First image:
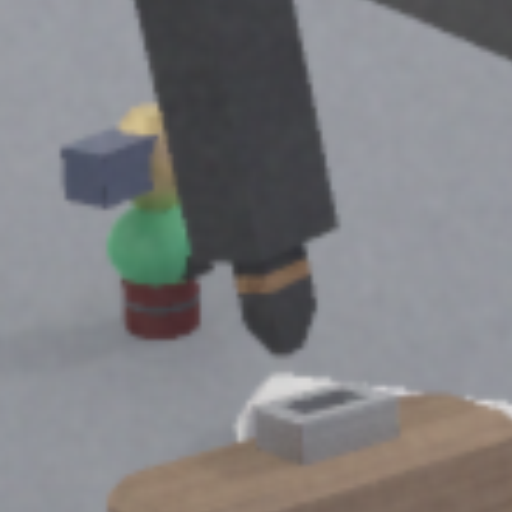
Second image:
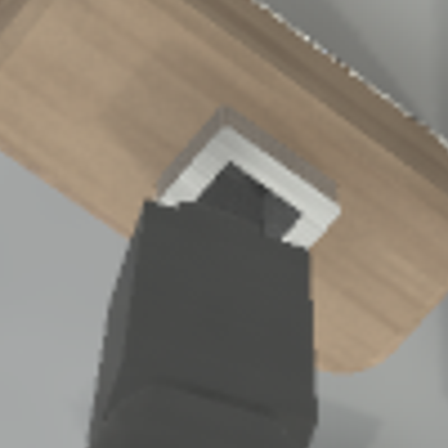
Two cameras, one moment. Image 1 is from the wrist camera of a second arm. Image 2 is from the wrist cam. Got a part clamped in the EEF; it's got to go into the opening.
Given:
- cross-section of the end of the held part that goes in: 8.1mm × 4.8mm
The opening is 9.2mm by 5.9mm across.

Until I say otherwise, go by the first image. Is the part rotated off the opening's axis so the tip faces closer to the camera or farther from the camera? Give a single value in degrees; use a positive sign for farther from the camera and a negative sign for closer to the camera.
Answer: 0

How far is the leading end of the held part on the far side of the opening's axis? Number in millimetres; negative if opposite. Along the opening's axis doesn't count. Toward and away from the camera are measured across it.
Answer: -2

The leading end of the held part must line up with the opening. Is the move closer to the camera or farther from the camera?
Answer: Farther

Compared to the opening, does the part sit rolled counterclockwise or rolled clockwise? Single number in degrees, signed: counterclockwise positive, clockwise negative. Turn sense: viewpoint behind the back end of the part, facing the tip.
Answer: 20

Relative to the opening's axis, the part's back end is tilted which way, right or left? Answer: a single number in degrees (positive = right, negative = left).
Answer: -4

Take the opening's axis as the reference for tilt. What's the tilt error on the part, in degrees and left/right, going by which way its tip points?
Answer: 4° right

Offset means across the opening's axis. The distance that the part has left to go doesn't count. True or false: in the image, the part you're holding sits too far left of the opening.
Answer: True
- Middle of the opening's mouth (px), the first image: [324, 401]
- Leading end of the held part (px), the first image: [288, 352]
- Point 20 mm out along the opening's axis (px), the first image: [305, 240]
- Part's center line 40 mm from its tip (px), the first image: [219, 22]
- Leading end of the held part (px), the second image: [212, 218]
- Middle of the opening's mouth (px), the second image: [247, 209]
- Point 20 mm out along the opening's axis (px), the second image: [253, 308]
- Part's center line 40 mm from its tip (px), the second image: [200, 417]
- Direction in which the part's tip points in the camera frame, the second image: [0.00, -0.27, 0.96]
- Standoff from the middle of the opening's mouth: 7 mm
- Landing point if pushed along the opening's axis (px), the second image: [212, 185]
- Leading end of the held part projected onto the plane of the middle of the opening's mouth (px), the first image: [295, 409]

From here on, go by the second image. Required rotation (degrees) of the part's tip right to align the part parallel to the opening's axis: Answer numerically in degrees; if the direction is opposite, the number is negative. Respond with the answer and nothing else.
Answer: -2

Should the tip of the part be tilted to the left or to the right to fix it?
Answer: The tip should be tilted to the left.

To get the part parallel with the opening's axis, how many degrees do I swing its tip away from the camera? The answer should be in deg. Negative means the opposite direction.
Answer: -4

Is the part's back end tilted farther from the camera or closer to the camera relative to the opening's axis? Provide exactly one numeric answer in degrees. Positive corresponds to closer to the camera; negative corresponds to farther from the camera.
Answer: 4
